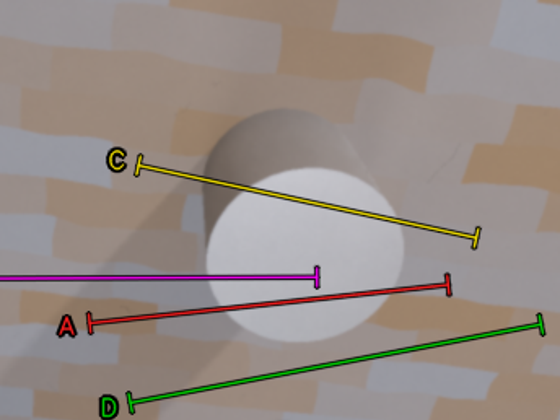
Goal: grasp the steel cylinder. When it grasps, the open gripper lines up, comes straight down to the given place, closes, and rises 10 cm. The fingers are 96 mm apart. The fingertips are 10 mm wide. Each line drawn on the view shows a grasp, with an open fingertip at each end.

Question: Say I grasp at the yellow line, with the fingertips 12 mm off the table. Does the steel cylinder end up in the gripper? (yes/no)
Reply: yes
